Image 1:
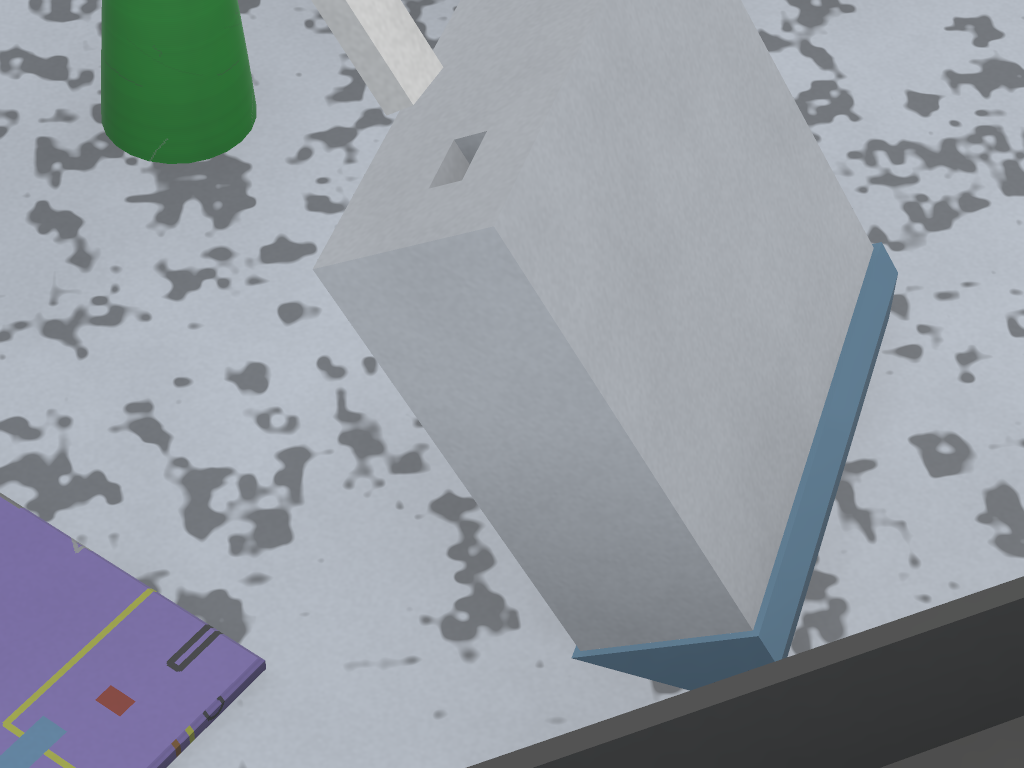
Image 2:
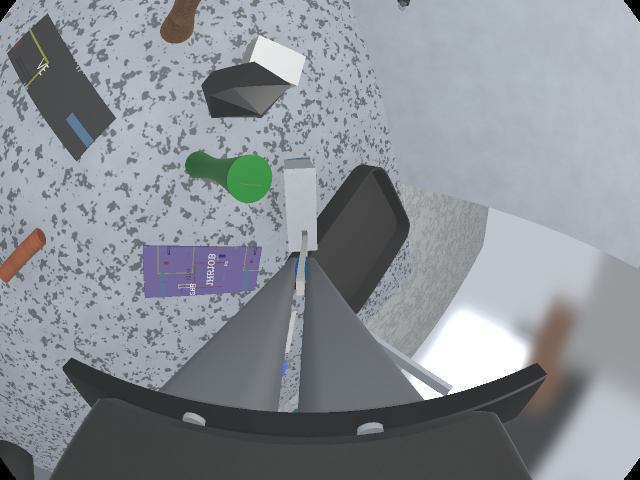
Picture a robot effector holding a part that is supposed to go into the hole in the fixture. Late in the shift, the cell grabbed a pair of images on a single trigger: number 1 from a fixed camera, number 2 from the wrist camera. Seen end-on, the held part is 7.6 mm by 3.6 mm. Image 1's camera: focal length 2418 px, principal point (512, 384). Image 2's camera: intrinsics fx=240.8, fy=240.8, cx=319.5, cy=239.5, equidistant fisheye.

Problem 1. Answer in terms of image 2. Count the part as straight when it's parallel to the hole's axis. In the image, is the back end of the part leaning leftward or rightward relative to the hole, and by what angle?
Leftward, 4.9°

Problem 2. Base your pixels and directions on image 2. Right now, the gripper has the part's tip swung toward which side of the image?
Right

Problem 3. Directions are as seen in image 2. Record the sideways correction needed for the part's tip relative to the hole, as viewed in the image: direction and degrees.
Left, 4.9°

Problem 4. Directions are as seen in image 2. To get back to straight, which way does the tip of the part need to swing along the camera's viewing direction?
Toward the camera

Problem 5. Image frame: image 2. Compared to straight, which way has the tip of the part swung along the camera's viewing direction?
Away from the camera

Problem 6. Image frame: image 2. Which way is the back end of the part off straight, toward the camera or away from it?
Toward the camera, by 7.8°.
